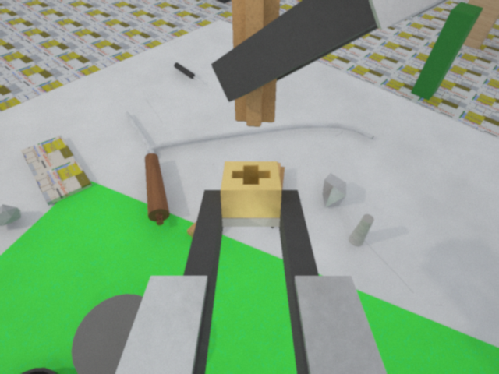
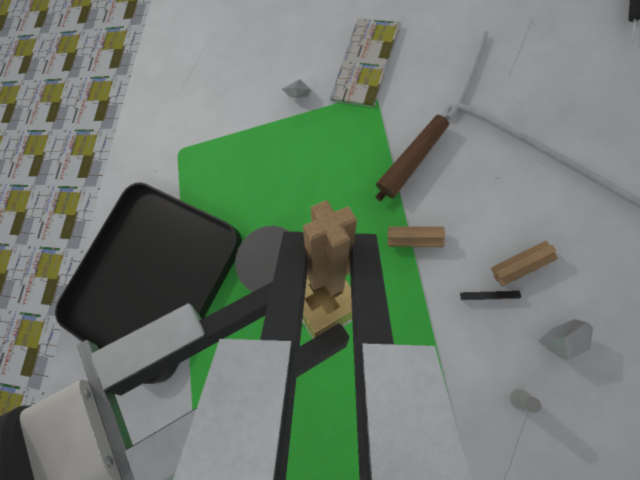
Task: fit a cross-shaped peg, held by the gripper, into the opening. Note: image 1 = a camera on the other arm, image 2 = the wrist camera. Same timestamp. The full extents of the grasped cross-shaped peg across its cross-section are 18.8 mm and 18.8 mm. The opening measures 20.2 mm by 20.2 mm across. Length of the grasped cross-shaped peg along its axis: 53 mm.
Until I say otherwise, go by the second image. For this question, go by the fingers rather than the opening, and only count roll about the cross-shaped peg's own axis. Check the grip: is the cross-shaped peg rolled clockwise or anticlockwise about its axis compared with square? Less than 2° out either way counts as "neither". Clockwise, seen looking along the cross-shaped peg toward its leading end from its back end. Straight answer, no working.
anticlockwise

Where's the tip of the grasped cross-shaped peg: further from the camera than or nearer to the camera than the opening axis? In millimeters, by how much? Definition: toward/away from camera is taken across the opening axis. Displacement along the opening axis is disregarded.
1.2 mm nearer

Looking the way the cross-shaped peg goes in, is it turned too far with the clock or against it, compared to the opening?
With it
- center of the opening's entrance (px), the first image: [251, 174]
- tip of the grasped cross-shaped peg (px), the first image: [255, 120]
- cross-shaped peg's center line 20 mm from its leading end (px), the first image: [255, 77]
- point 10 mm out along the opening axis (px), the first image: [251, 157]
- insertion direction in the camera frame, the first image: [0.00, 0.84, 0.55]
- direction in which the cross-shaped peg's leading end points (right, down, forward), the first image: [0.00, 0.84, 0.55]
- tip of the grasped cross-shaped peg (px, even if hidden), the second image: [328, 276]
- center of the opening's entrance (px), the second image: [324, 295]
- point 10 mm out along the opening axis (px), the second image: [324, 288]
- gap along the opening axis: 29.4 mm
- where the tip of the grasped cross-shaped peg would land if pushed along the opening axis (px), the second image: [327, 297]
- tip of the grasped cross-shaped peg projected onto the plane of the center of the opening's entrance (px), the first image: [254, 173]
